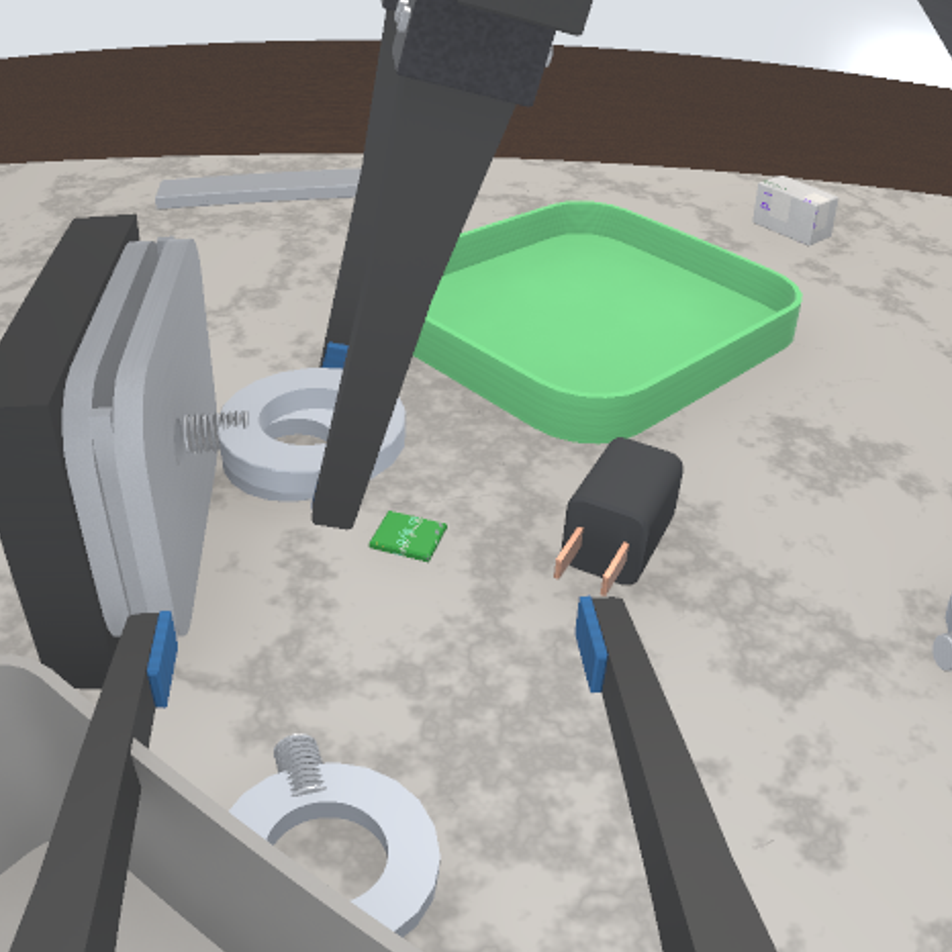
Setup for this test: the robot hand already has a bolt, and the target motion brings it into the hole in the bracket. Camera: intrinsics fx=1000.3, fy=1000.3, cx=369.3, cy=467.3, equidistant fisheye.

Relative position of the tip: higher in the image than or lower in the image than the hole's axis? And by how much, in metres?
0.002 m higher
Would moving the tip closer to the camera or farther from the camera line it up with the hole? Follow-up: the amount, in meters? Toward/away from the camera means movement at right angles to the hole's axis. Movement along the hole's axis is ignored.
Hard to tell from this view: probably between 0.005 m closer and 0.006 m farther. A closer look or another angle would help.
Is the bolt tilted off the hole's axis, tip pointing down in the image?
yes
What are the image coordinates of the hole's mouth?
(178, 442)
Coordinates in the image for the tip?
(186, 434)
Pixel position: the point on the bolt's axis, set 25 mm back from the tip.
(291, 427)
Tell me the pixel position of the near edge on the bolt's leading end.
(183, 434)
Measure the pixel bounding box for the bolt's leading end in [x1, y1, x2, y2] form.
[183, 414, 189, 454]
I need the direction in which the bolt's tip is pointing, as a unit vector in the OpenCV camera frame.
[-1.00, 0.07, -0.03]
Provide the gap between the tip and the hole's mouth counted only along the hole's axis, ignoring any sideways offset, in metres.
0.001
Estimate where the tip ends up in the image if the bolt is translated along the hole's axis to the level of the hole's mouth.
(180, 434)
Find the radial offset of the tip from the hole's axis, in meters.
0.003
